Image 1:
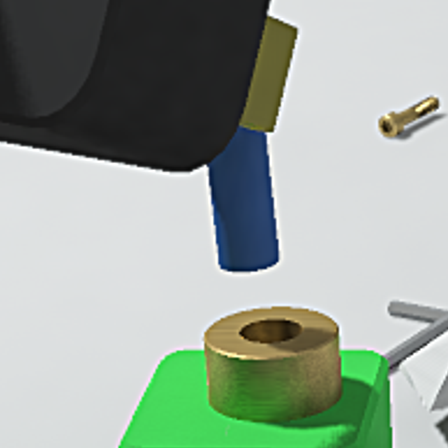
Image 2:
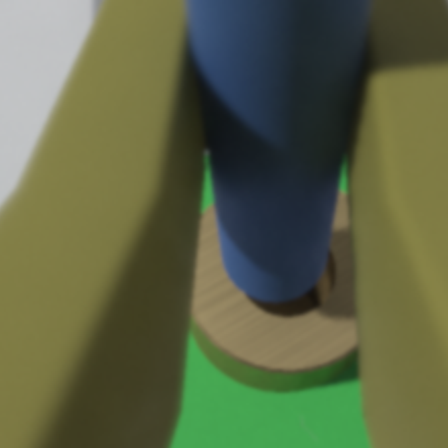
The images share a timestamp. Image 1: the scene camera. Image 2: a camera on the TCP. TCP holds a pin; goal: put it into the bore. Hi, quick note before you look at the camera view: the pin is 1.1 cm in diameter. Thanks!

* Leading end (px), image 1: (249, 261)
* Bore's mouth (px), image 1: (271, 331)
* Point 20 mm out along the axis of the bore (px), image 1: (264, 227)
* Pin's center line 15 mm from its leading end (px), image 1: (240, 182)
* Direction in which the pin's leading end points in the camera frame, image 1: [0.10, 0.91, 0.39]
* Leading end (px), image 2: (274, 250)
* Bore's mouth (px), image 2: (287, 270)
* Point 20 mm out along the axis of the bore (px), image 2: (299, 210)
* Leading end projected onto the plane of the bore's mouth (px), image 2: (268, 287)
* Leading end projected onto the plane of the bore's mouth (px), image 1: (254, 332)
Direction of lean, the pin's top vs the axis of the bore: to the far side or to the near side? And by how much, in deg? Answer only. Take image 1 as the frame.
1.1 degrees to the far side
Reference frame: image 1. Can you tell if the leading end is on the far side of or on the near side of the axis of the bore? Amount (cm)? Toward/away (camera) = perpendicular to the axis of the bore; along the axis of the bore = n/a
0.0 cm
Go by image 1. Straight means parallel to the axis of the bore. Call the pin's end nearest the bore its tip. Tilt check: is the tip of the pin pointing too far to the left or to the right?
right
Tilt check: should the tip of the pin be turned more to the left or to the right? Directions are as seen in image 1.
left
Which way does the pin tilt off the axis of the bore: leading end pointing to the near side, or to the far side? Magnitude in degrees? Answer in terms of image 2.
1.2 degrees to the far side
